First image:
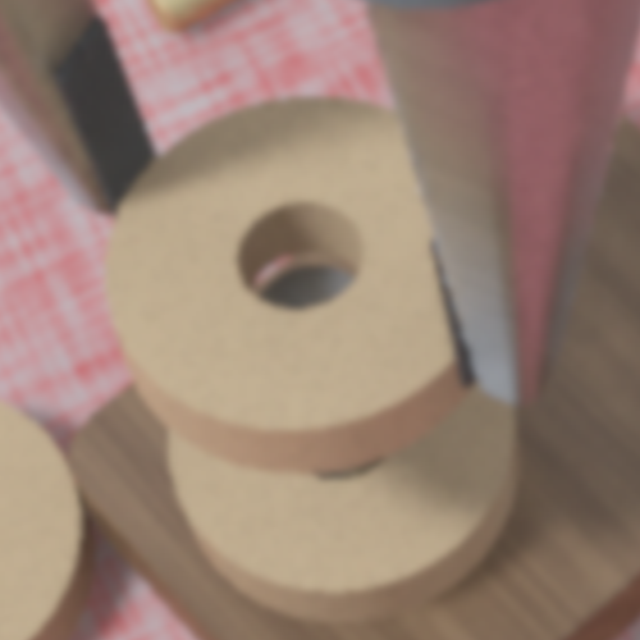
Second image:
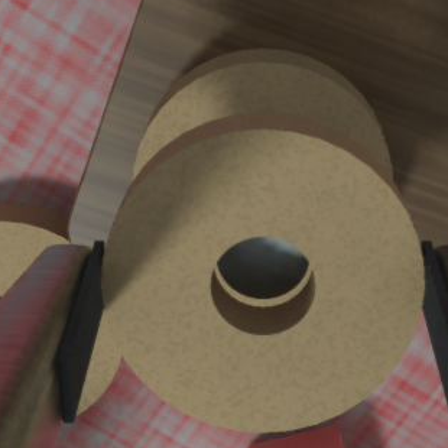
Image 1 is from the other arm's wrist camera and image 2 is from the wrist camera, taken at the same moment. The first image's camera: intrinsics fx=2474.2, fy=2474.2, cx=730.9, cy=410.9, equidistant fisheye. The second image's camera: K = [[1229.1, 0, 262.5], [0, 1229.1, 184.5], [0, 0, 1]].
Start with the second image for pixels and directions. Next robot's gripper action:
Tilt the held spacer's back end 3 degrees away from the viewer, pivoting on its leading end. Then push it straight on.
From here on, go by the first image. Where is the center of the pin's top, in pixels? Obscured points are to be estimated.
(310, 315)
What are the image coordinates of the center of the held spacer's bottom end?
(309, 304)
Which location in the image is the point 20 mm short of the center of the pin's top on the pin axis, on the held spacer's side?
(290, 235)
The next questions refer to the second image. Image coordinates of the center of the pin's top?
(262, 256)
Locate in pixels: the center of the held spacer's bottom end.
(263, 260)
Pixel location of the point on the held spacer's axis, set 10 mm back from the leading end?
(262, 282)
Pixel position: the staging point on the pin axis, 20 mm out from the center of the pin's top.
(262, 308)
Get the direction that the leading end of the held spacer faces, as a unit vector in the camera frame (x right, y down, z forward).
[0.00, -0.28, 0.96]
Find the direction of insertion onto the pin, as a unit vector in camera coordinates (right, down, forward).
[0.00, -0.33, 0.95]
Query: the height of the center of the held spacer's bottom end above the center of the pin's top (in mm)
2.5 mm
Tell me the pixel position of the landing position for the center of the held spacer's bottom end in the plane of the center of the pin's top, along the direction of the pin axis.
(263, 254)
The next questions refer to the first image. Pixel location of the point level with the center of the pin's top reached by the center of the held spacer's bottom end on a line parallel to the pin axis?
(312, 314)
